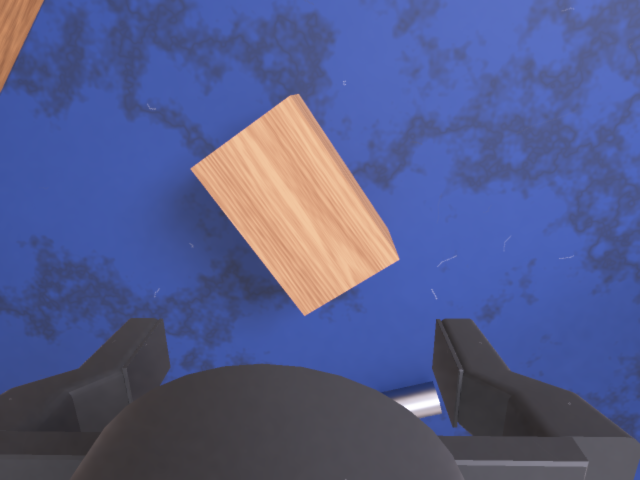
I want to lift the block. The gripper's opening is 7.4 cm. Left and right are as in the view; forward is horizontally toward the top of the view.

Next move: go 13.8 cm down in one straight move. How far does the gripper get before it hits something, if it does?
About 11.8 cm
